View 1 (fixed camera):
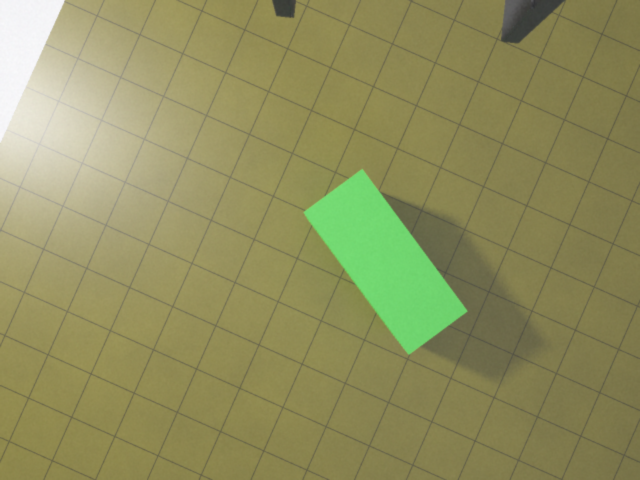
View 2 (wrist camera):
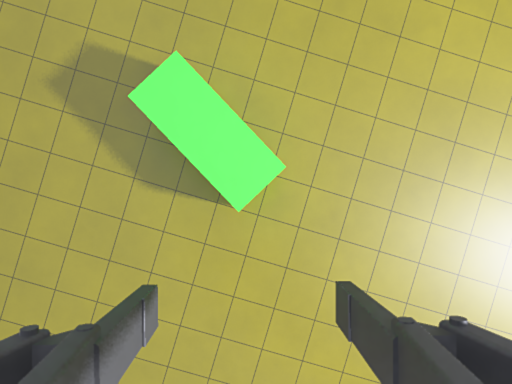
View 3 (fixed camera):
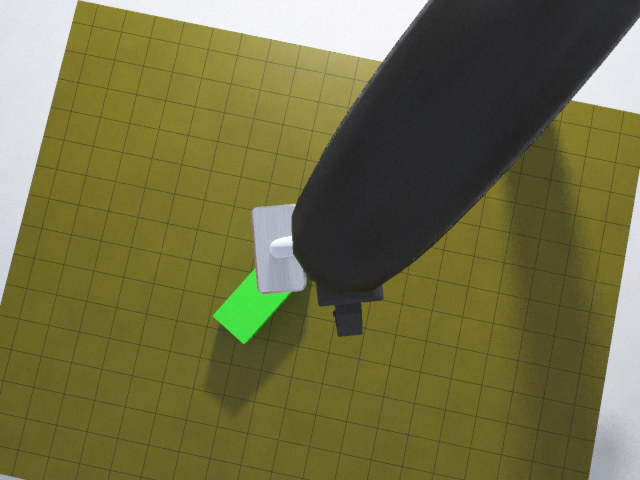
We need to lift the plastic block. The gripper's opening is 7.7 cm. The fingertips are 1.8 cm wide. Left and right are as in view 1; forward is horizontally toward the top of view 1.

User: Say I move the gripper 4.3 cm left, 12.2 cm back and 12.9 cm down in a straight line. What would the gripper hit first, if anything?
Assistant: Nothing
